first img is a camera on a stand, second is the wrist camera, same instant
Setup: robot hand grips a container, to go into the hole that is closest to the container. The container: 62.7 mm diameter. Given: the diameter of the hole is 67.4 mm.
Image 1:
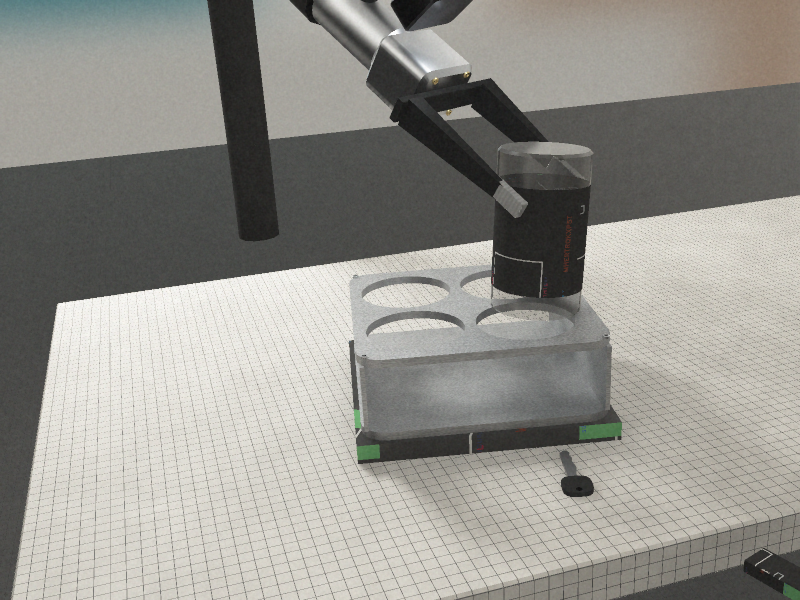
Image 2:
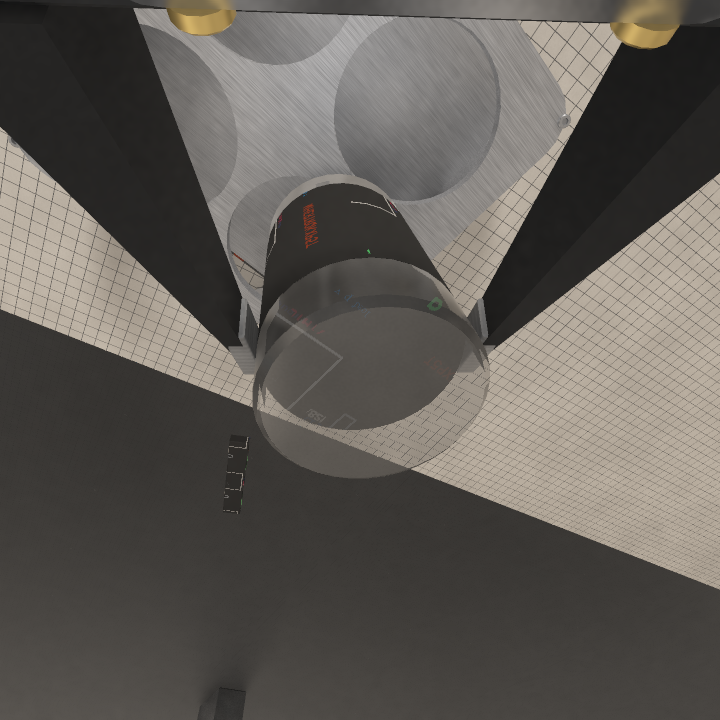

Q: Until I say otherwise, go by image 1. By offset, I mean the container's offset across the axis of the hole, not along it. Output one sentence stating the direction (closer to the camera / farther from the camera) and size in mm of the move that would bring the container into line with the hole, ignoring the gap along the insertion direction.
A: Move it 17 mm closer to the camera.
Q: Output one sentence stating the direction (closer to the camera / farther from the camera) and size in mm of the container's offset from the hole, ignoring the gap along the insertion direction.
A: The container is 17 mm farther from the camera.
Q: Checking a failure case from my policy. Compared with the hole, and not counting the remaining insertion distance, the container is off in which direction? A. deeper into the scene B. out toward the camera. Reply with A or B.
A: A
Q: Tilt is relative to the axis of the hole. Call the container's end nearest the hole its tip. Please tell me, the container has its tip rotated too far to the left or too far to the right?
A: Too far to the left.
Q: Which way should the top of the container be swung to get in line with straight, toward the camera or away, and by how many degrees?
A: Toward the camera, 4°
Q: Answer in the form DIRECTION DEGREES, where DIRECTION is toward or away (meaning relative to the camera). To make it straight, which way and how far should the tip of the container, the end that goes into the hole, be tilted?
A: away 4
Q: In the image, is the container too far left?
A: No
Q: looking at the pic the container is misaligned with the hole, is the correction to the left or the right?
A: to the left
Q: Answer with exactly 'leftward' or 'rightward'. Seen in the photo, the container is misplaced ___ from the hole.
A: rightward
